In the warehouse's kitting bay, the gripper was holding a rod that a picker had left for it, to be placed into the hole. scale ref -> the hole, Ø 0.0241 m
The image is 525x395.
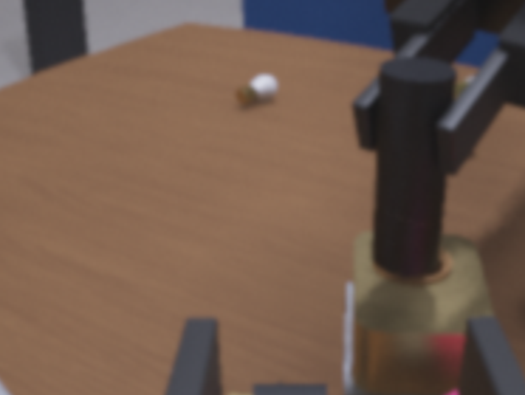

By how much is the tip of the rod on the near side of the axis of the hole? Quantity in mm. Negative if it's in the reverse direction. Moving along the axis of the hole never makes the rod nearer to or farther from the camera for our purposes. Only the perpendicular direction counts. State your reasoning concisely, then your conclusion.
Tip at [405, 257], hole at [412, 258]
Gap along the axis ≈ 11.8 mm
Pushed straight in, it lands at [402, 285]
Its miss has a component of 27.9 px to the near side
Scale that way ≈ 1.43 px/mm
Offset = 27.9 / 1.43 = 19.5 mm
Answer: 19.5
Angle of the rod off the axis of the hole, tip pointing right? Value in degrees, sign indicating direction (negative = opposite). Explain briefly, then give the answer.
Tip at [405, 257]
50 mm back along its center line: [414, 123]
If it were straight, that would be at [416, 121]
The difference has a component of 1.5 px left
At about 3.17 px/mm, that's 1.5 / 3.17 = 0.5 mm
Its tail end leans asin(0.5 / 50) = 1° that way, so its tip points right
Answer: 1
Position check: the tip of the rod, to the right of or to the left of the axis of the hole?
Left
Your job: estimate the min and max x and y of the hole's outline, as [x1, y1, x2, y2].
[381, 242, 443, 275]
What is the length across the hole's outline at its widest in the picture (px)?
63
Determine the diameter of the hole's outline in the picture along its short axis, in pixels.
32
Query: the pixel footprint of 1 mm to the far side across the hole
1.3
